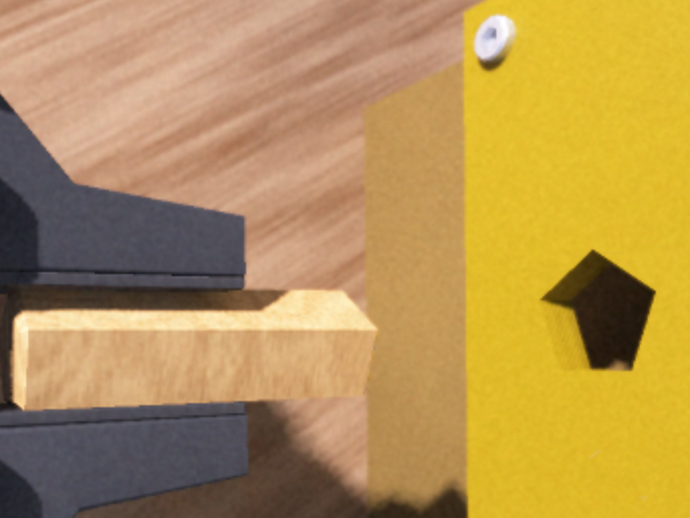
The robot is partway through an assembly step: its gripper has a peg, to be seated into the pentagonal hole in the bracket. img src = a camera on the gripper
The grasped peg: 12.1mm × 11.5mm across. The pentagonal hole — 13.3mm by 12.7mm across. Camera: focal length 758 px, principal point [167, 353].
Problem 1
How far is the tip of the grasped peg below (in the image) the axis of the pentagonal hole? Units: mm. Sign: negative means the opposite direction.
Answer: 3.2
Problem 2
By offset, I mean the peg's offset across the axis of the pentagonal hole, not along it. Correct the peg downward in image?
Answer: No
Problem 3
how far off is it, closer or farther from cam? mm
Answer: farther, 14.8 mm
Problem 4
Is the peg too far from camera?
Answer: Yes
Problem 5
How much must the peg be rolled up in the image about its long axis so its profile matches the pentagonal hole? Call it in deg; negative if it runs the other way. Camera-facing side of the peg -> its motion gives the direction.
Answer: 0
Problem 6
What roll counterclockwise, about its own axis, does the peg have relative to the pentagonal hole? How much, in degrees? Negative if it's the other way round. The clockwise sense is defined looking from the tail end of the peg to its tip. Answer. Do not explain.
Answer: 0
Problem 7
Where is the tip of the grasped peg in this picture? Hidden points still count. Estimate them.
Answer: [347, 348]
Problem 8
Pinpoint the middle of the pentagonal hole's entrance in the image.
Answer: [593, 316]
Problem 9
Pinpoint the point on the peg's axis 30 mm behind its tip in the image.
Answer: [88, 351]
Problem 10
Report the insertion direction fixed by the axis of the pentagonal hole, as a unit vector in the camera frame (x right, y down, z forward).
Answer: [0.93, -0.01, 0.38]
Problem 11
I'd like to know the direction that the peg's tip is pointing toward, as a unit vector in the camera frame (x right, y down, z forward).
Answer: [0.93, -0.01, 0.38]
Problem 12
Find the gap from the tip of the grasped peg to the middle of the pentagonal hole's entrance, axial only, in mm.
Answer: 19.7 mm
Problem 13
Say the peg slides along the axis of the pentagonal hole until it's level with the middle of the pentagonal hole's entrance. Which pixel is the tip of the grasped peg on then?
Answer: [483, 346]
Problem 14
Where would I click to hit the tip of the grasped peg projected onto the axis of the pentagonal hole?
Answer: [442, 316]
